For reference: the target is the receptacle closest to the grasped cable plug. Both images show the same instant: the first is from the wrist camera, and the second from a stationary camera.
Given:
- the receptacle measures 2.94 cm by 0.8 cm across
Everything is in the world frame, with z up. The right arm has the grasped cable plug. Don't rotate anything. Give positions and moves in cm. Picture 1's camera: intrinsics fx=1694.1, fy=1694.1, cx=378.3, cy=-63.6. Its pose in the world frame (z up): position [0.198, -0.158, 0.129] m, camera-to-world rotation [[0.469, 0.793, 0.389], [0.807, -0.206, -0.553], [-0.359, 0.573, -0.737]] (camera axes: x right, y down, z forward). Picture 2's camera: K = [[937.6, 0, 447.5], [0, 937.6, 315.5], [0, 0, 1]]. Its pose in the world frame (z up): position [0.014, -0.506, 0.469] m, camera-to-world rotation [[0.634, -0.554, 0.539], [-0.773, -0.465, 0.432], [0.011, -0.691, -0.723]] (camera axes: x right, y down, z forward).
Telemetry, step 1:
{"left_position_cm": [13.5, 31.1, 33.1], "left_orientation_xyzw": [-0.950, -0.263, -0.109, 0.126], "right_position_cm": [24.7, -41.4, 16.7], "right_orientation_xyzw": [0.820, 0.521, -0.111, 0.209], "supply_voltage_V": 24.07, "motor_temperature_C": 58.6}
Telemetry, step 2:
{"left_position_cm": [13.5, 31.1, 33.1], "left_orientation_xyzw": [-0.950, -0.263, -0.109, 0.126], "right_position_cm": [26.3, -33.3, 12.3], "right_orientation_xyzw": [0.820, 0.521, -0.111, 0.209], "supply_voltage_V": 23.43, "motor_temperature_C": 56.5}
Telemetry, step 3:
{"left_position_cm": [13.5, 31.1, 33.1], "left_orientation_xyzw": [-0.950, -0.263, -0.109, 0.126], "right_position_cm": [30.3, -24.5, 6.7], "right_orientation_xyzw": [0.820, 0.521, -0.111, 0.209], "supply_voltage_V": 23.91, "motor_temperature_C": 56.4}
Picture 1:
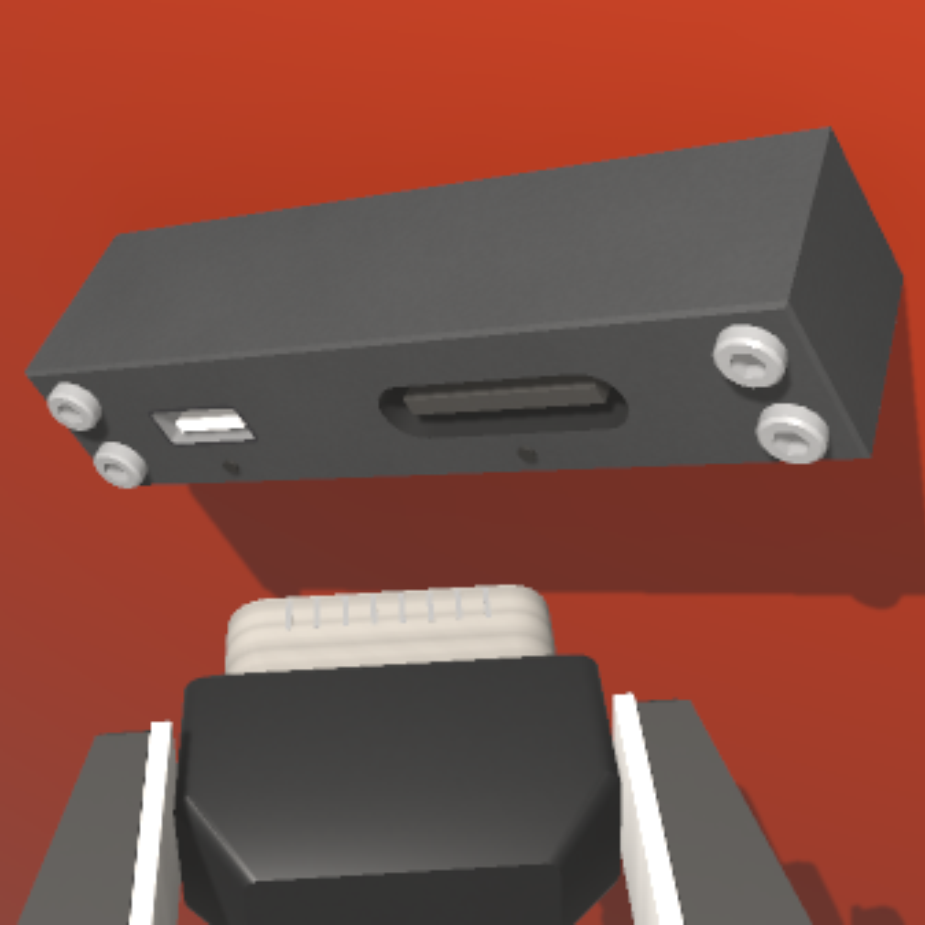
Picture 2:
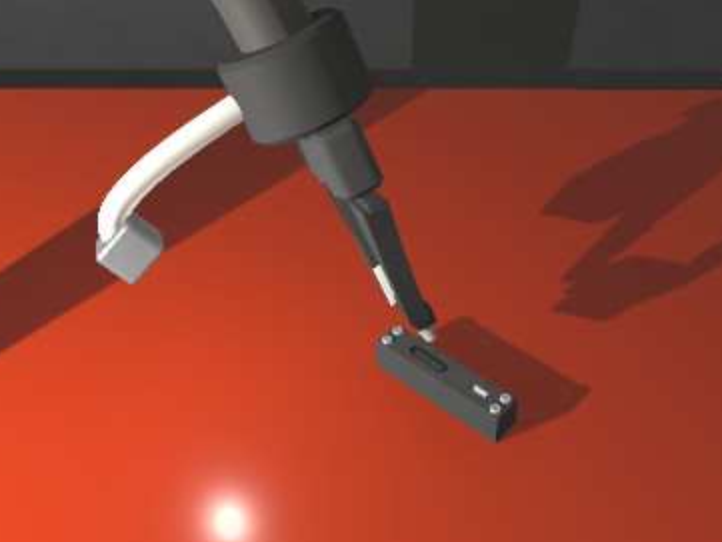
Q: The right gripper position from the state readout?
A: [30.3, -24.5, 6.7]
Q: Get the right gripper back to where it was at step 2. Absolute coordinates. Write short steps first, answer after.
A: Now at [30.3, -24.5, 6.7]
Move by [-4.0, -8.8, 5.6]
x: 30.3 - 4.0 = 26.3
y: -24.5 - 8.8 = -33.3
z: 6.7 + 5.6 = 12.3
Answer: [26.3, -33.3, 12.3]
